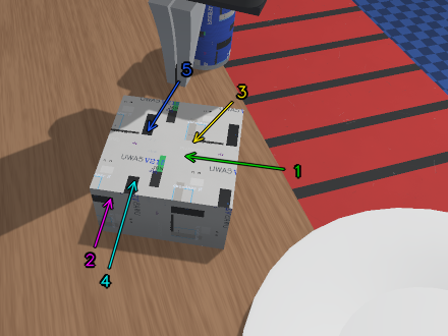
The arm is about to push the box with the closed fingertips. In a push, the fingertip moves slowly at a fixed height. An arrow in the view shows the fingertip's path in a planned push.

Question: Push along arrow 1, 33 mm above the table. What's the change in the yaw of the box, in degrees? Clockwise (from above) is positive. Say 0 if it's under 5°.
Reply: -6
